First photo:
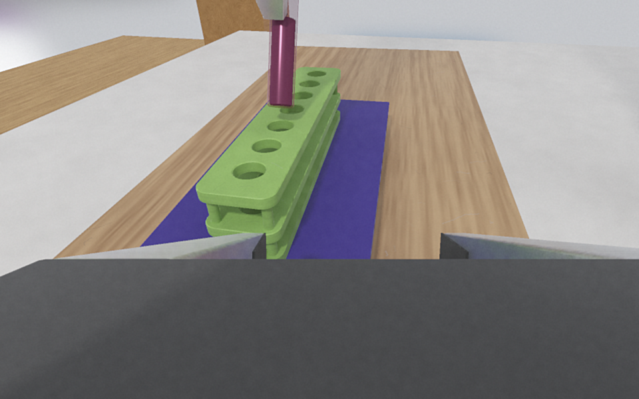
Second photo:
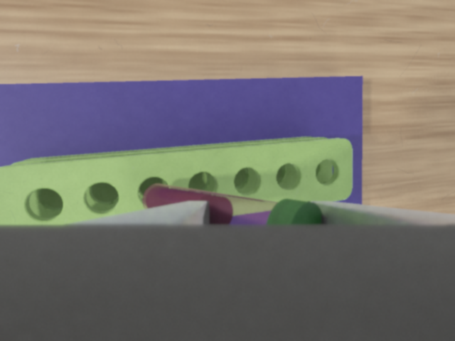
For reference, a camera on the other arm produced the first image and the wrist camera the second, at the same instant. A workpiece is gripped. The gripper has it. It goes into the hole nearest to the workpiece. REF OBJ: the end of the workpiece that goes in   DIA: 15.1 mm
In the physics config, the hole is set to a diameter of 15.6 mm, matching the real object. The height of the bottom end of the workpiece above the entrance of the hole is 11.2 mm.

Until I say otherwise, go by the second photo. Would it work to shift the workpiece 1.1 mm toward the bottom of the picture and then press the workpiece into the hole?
Not yet. That move goes the wrong way. Tilt the workpiece's tail end 27° to the left and 3° toward the bottom of the picture, pivoting on its tip. Shift the workpiece 1.1 mm toward the top of the picture. Then guide it straight in.
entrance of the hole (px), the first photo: [280, 125]
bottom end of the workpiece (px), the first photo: [280, 107]
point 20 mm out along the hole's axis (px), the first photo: [277, 91]
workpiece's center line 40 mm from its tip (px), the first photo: [283, 31]
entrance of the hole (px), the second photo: [154, 192]
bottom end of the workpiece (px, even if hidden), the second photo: [156, 199]
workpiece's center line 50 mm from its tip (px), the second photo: [229, 215]
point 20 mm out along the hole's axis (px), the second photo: [157, 201]
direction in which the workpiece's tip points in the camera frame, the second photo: [-0.69, -0.05, 0.73]
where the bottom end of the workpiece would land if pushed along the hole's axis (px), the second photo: [154, 194]
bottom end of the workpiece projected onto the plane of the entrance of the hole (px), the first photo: [282, 125]
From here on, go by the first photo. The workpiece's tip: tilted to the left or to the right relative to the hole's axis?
left
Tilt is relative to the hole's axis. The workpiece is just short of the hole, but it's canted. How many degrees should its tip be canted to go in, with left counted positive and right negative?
-8°
